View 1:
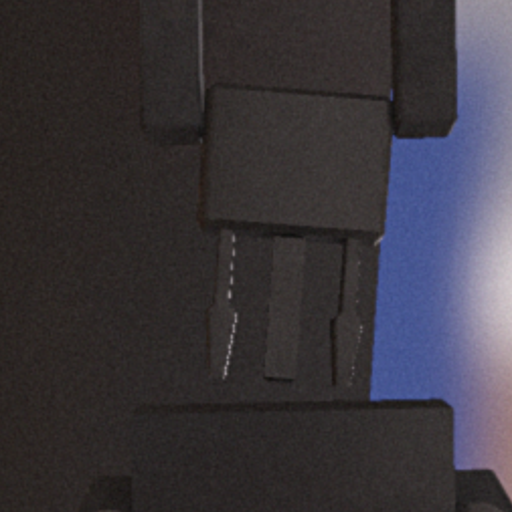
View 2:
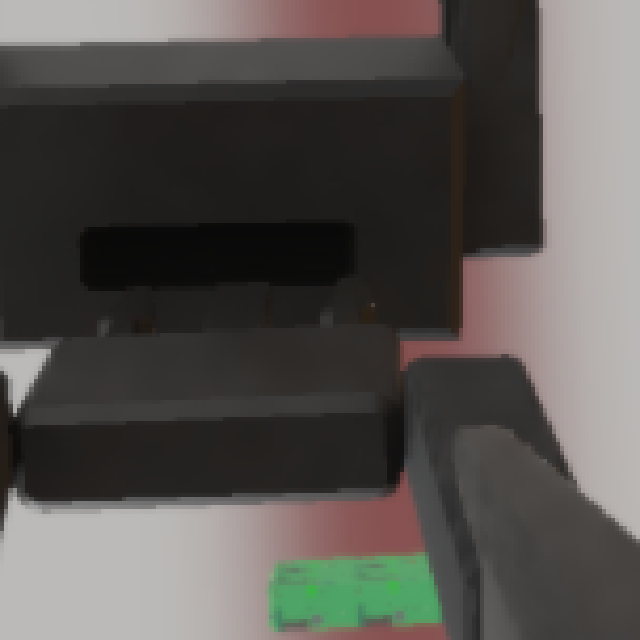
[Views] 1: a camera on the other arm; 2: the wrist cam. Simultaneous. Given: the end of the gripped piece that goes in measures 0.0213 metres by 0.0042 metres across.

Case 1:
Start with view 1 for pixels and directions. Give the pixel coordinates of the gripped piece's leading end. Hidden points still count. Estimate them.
(278, 382)
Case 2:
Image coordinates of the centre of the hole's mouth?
(294, 407)
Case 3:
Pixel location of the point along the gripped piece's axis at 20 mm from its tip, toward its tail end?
(289, 234)
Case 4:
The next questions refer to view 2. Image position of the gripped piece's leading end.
(245, 307)
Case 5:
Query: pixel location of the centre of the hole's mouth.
(217, 256)
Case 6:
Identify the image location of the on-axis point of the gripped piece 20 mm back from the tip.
(226, 377)
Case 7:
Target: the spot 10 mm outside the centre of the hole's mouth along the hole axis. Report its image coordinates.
(219, 289)
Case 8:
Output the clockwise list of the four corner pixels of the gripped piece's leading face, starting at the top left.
(124, 287), (364, 276), (367, 327), (129, 338)
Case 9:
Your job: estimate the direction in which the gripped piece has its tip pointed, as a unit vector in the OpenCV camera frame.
[0.09, -0.30, 0.95]
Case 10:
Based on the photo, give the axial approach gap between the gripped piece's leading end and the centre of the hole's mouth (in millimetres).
3.7 mm
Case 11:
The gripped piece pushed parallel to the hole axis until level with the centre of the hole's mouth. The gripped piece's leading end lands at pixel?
(244, 295)
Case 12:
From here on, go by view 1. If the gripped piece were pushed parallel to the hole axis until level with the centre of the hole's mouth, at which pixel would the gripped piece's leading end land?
(279, 409)
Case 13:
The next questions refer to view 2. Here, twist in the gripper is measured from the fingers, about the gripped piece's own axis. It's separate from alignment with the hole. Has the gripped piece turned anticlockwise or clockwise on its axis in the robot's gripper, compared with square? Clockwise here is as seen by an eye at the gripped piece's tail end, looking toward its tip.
anticlockwise
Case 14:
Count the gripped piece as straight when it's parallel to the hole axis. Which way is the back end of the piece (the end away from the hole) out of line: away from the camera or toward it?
Toward it
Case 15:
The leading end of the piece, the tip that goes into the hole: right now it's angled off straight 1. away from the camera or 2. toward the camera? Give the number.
1
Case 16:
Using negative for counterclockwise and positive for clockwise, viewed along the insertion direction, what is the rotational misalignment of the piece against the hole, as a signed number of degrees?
-3°
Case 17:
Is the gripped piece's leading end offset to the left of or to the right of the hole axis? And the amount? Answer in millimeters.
right, 2.0 mm
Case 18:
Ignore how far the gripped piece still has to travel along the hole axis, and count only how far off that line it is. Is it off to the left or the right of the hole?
right
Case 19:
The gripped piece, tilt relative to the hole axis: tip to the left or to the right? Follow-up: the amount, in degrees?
right, 5 degrees
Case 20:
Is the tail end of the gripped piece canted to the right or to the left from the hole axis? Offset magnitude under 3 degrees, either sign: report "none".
left
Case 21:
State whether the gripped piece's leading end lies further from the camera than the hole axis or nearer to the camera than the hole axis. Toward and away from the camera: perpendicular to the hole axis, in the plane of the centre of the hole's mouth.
further
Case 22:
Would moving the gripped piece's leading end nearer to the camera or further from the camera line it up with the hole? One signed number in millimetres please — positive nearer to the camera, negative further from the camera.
3.4
